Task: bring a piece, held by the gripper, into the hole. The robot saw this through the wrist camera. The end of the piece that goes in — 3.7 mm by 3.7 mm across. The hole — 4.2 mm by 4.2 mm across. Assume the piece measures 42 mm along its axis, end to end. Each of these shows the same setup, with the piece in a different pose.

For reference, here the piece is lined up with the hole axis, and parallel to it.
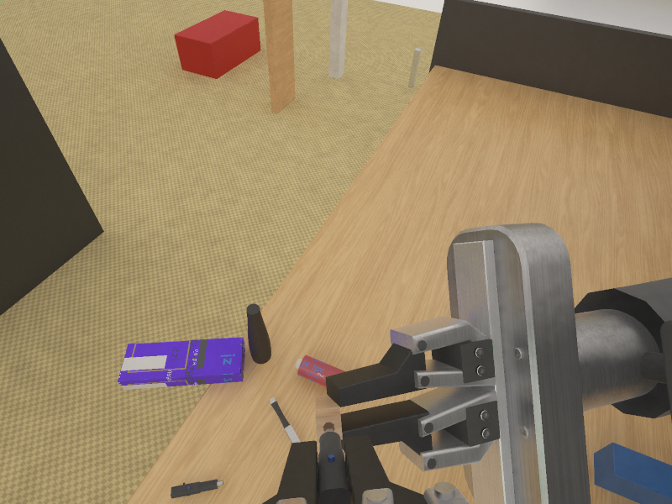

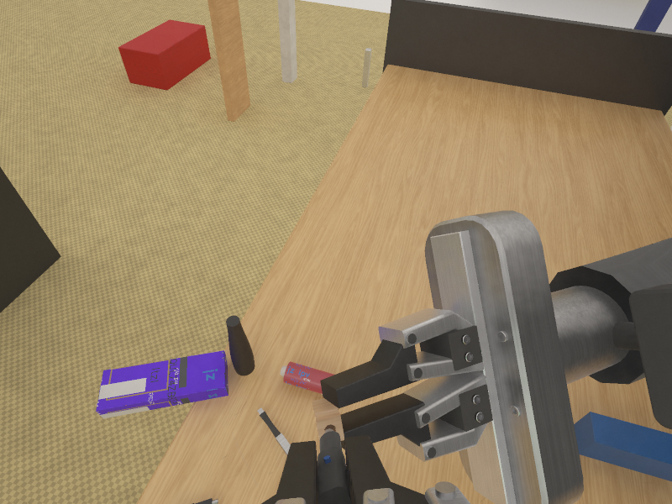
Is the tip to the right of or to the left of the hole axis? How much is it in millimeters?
Left, 0.7 mm
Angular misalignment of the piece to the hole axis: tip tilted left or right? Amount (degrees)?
Right, 4.4°
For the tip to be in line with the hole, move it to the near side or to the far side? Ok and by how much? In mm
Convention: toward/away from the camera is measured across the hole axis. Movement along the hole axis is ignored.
Far side, 1.3 mm
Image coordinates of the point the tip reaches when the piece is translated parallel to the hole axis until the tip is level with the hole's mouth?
[327, 427]
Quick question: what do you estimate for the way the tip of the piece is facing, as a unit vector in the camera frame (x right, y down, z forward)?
[-0.05, 0.01, 1.00]

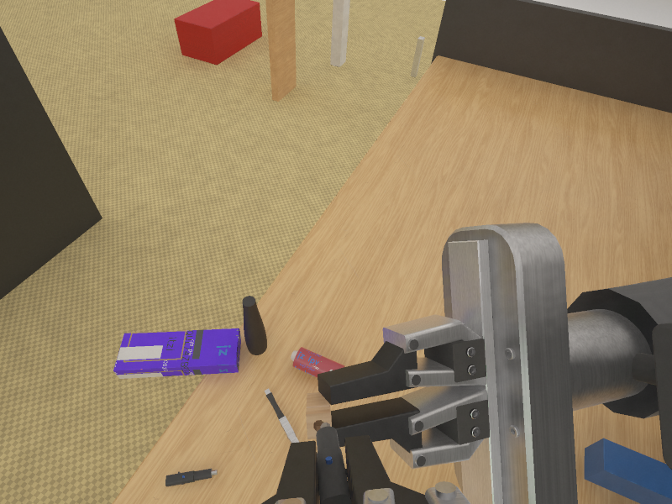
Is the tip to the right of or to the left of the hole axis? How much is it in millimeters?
Right, 2.3 mm
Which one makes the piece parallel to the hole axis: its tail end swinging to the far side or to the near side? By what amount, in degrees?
Near side, 4.3°
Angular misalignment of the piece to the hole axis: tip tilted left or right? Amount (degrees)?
Left, 2.5°
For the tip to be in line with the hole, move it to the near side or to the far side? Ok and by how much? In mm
Far side, 2.0 mm
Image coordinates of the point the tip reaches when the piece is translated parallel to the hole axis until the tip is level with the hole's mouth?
[325, 420]
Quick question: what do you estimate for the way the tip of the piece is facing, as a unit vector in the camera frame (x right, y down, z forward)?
[-0.10, -0.08, 0.99]

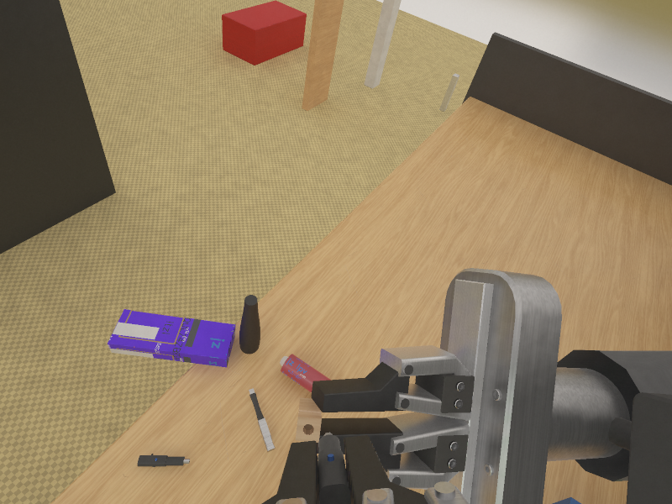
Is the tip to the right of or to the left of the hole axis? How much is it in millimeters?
Right, 7.7 mm
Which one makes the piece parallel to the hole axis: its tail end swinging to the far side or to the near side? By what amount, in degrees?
Far side, 3.2°
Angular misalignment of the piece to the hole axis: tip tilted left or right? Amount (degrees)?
Left, 0.6°
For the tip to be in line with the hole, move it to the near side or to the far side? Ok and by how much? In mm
Far side, 3.2 mm
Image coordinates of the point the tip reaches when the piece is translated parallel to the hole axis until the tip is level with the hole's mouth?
[327, 421]
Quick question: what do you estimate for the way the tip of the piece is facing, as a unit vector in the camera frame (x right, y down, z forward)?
[-0.06, 0.07, 1.00]

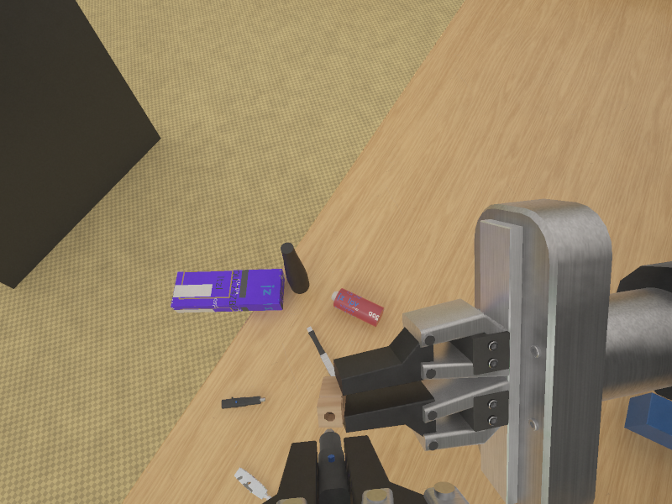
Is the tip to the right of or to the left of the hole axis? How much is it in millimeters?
Right, 0.9 mm
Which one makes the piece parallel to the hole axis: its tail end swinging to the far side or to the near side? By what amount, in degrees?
Far side, 15.3°
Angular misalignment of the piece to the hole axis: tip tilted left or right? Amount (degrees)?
Left, 5.7°
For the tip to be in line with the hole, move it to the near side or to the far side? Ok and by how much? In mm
Far side, 1.4 mm
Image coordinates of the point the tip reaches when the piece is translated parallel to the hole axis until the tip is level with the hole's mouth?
[332, 414]
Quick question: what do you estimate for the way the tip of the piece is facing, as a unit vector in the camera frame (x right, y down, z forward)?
[-0.05, 0.01, 1.00]

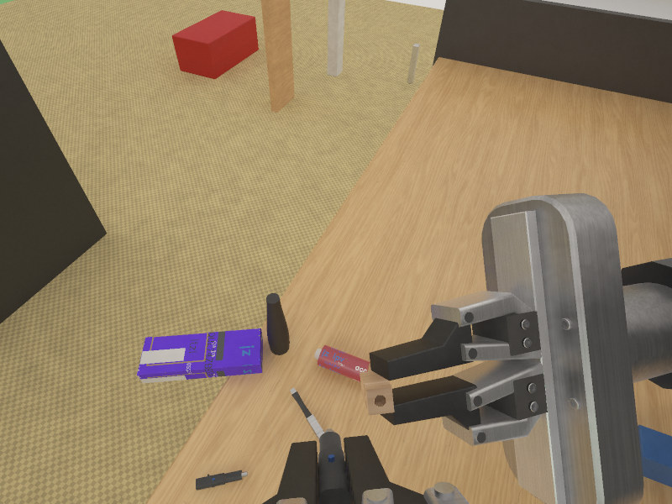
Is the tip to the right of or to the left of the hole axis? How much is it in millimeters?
Left, 21.3 mm
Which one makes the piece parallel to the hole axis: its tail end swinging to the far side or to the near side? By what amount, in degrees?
0.0°
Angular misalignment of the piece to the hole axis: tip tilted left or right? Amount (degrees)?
0.0°
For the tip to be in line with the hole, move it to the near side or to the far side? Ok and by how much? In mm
Near side, 6.6 mm
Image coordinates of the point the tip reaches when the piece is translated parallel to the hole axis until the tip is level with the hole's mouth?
[329, 433]
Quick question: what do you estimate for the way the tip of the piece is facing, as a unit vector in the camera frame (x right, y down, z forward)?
[-0.05, 0.01, 1.00]

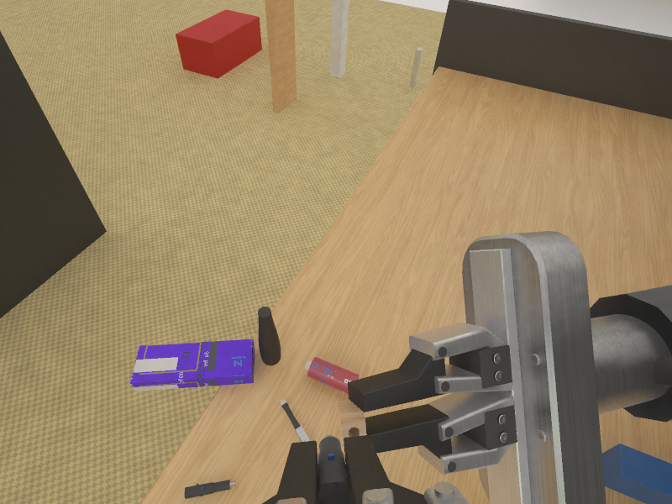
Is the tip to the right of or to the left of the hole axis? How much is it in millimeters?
Left, 9.6 mm
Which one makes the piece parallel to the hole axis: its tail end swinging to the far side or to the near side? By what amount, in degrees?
Far side, 5.2°
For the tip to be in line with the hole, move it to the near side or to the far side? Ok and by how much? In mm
Far side, 3.0 mm
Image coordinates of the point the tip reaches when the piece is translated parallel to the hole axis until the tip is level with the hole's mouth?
[328, 429]
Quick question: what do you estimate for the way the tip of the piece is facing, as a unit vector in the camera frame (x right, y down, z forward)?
[-0.05, 0.10, 0.99]

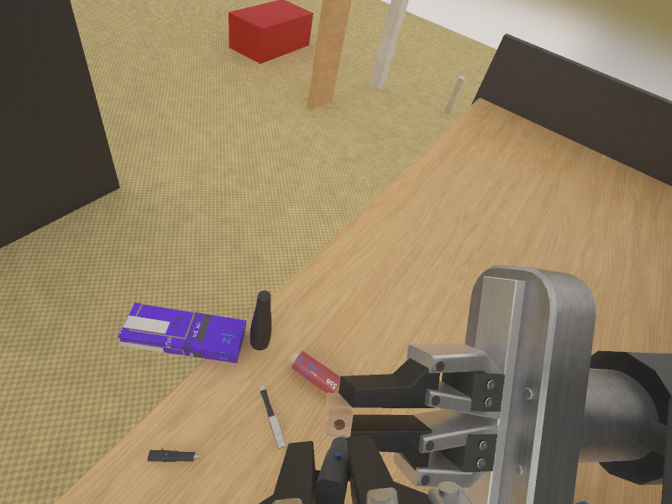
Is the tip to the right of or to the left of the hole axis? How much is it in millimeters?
Right, 0.4 mm
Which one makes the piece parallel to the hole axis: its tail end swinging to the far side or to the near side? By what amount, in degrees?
Far side, 7.2°
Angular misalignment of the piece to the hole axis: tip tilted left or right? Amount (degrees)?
Right, 7.9°
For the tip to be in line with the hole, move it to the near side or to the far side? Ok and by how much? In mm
Near side, 1.4 mm
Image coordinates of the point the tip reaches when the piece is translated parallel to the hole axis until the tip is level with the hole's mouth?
[341, 428]
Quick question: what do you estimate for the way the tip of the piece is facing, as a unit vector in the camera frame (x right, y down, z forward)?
[0.10, 0.12, 0.99]
